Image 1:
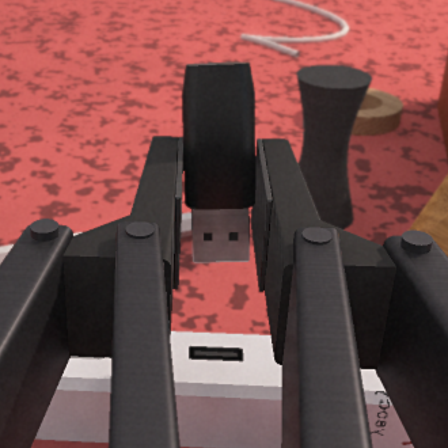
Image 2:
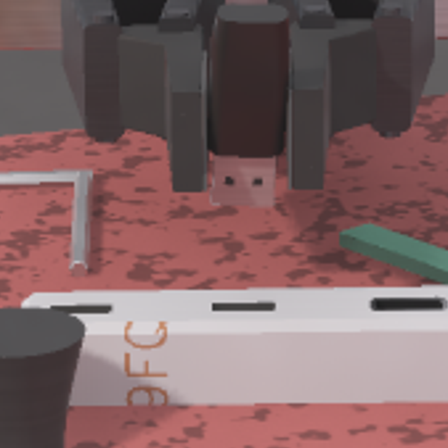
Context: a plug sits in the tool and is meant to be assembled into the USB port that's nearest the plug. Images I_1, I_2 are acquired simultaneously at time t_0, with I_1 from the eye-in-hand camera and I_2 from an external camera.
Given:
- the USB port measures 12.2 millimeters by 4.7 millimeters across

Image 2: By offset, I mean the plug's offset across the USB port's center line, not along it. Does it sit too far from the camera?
No.

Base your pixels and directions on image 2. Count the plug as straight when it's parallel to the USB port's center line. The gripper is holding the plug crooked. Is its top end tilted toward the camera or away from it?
toward

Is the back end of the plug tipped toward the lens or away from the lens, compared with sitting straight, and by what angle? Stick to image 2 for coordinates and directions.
Toward the lens, 14°

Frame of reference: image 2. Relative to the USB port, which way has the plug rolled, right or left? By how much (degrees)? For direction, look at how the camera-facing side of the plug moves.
0°

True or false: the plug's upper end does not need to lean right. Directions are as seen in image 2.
true

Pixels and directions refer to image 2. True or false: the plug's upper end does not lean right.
false

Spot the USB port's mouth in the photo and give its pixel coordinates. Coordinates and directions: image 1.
(216, 353)

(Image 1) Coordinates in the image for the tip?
(220, 259)

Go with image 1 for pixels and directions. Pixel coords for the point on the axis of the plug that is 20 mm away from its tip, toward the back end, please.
(219, 167)

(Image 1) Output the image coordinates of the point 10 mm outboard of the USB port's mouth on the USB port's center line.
(218, 317)

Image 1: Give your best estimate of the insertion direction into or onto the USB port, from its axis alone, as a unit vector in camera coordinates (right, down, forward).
[0.00, 0.88, 0.48]

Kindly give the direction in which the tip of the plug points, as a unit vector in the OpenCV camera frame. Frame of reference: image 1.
[0.04, 0.97, 0.25]

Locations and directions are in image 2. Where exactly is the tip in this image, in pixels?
(242, 200)

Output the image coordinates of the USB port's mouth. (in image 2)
(243, 306)

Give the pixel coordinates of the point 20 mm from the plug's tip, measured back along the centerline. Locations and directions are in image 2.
(247, 111)

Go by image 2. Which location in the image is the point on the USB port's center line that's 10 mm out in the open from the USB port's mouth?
(243, 258)

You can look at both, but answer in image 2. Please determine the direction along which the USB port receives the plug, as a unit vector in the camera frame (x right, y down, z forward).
[0.06, 0.92, 0.38]

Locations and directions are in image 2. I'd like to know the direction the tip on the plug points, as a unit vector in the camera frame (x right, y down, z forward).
[0.03, 0.80, 0.60]

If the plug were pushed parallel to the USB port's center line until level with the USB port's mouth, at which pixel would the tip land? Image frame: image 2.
(243, 312)

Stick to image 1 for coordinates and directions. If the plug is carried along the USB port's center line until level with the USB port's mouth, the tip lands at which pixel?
(216, 345)

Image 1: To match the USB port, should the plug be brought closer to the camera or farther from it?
Closer
